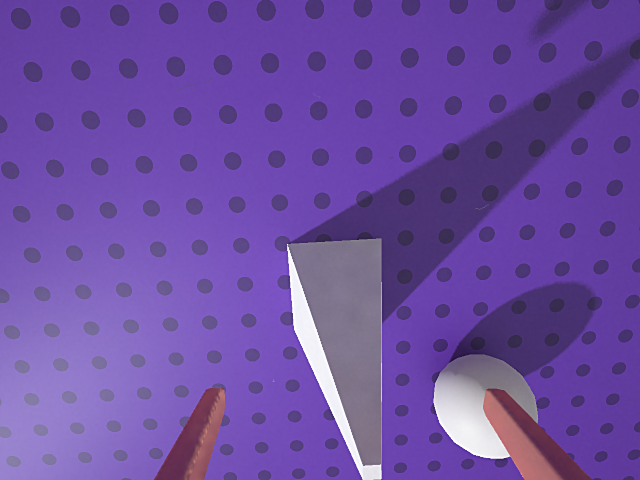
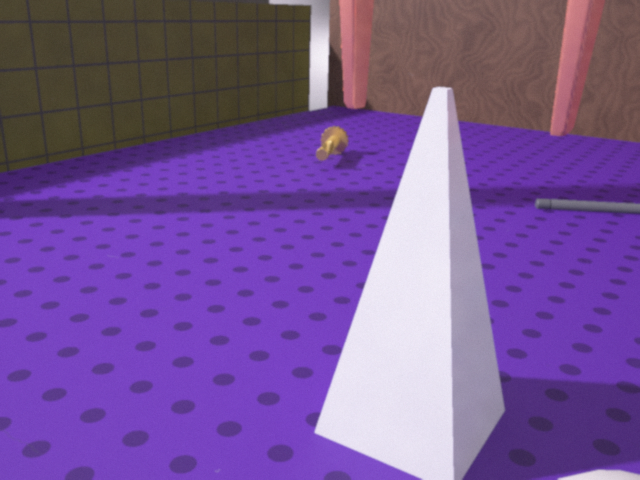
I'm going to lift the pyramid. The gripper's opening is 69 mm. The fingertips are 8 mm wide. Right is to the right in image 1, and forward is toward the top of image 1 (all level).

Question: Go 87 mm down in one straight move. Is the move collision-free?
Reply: Yes
